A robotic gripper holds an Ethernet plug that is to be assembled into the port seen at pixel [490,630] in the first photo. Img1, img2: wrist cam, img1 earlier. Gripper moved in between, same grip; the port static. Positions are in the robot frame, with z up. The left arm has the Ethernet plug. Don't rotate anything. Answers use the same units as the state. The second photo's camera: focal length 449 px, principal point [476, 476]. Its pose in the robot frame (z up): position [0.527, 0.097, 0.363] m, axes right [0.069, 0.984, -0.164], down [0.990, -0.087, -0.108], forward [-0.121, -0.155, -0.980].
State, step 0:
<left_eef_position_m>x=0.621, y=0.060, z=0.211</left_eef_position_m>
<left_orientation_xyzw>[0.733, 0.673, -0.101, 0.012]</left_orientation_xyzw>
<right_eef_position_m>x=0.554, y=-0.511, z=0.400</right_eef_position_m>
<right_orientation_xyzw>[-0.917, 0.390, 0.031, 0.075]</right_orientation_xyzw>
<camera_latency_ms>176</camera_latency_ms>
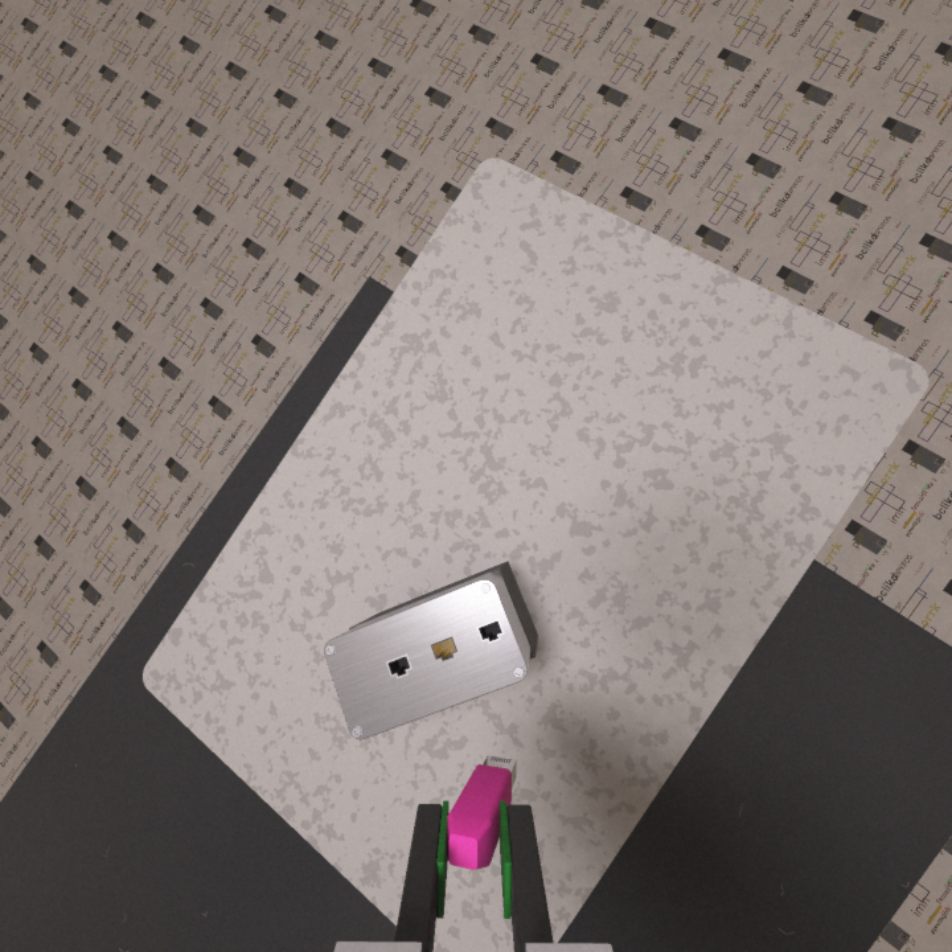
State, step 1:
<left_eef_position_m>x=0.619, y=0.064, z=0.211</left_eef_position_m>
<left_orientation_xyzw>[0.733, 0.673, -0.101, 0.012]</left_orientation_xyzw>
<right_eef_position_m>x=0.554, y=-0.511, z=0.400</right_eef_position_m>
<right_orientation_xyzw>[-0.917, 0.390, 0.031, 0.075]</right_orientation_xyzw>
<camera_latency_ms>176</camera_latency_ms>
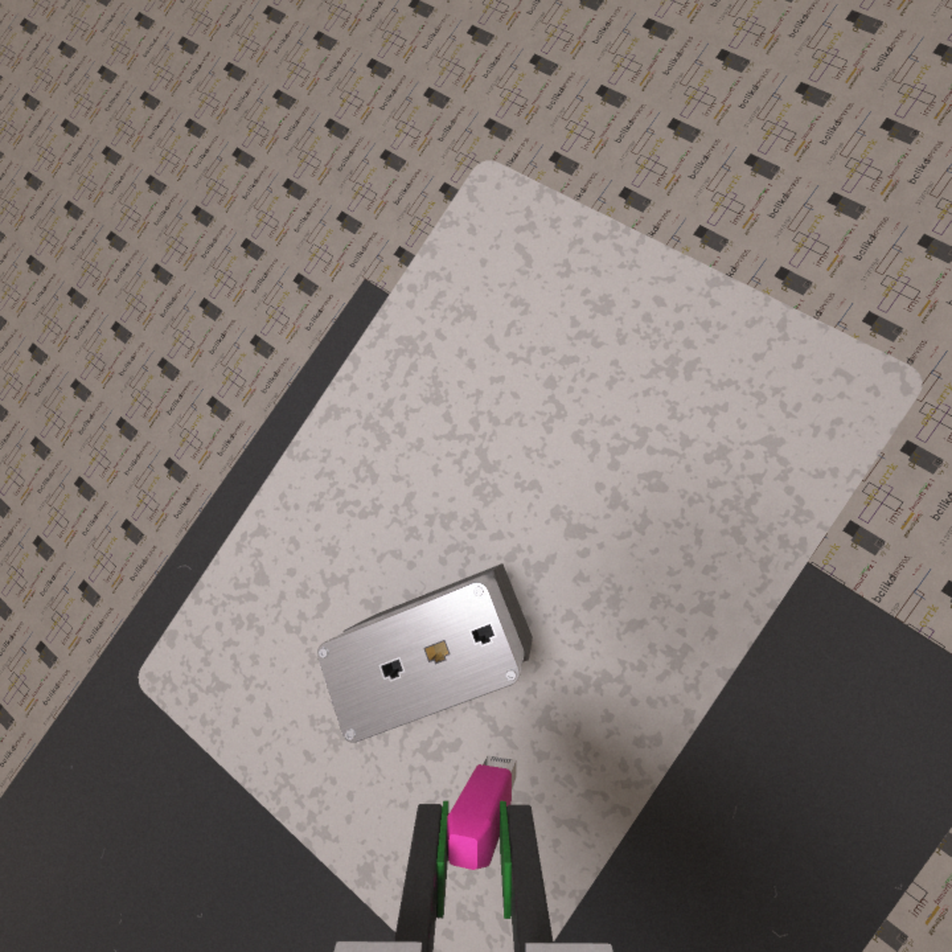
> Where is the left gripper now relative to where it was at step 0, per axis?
x=-0.002, y=0.004, z=0.000
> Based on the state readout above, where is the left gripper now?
x=0.619, y=0.064, z=0.211
